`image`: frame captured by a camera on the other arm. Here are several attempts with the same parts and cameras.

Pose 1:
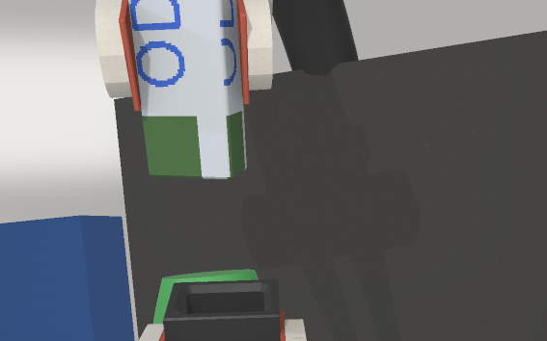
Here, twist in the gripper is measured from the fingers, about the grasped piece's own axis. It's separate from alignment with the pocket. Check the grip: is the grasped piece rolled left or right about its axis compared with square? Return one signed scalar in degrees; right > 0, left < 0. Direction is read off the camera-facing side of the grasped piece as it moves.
-23
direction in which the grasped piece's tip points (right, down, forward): [0.04, 0.92, 0.40]
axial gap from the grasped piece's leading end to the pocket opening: 30 mm

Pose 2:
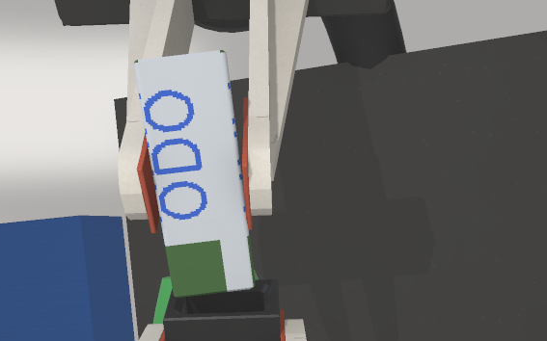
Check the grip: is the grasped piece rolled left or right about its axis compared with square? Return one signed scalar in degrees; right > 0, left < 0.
3
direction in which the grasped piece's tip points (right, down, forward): [0.11, 0.94, 0.31]
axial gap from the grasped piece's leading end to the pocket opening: 4 mm

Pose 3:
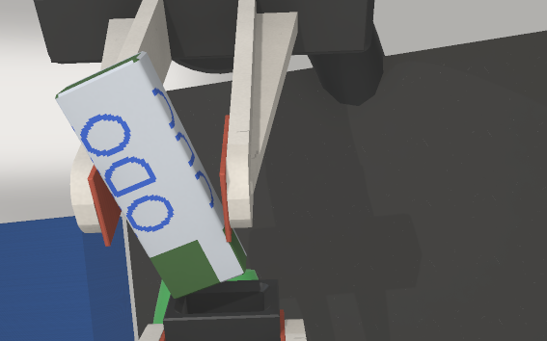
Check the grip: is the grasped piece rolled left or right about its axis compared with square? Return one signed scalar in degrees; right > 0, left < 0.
0
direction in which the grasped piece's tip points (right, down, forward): [0.38, 0.79, 0.48]
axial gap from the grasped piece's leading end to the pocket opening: 5 mm

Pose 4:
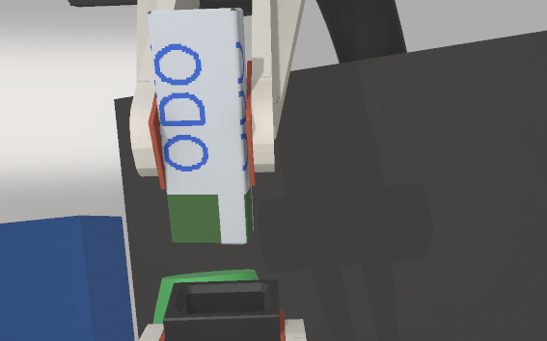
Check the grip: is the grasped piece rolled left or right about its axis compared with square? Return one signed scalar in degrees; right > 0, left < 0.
-7
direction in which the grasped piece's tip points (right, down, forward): [0.03, 0.90, 0.42]
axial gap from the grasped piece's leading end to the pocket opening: 11 mm

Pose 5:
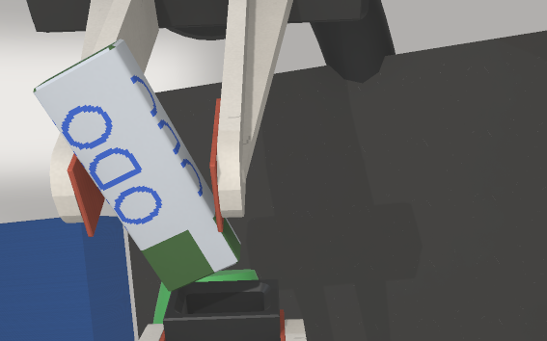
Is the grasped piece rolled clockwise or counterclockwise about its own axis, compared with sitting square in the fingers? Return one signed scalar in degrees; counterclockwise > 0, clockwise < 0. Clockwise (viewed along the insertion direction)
1
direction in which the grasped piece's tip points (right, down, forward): [0.44, 0.77, 0.47]
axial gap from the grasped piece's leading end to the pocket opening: 8 mm

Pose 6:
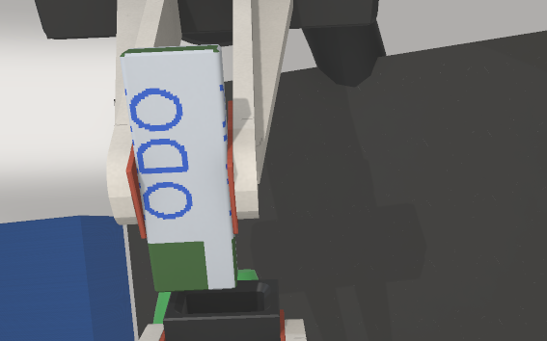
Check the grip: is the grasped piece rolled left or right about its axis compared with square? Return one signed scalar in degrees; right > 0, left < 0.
0
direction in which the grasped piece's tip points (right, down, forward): [0.04, 0.88, 0.47]
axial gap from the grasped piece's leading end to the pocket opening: 5 mm

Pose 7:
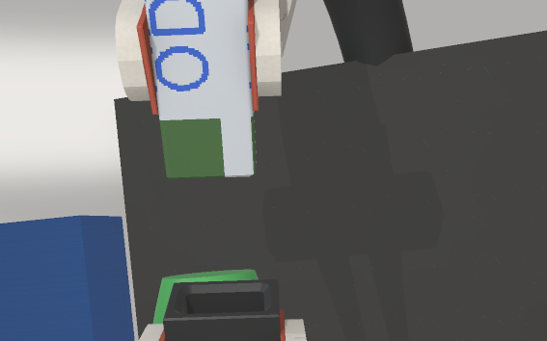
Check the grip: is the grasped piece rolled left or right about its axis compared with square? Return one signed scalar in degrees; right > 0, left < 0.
0
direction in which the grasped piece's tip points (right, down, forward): [0.03, 0.87, 0.48]
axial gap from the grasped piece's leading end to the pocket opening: 30 mm

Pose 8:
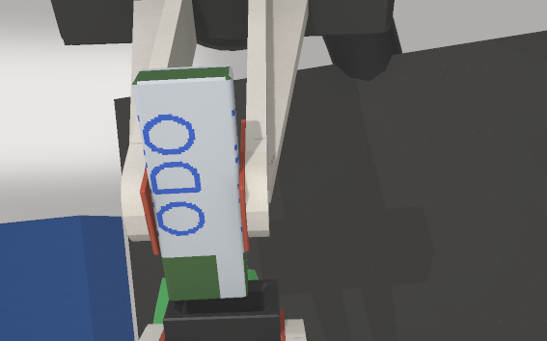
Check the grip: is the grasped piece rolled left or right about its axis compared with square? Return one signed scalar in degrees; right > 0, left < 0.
1
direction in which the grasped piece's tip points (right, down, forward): [0.04, 0.82, 0.57]
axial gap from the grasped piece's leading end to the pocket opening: 2 mm
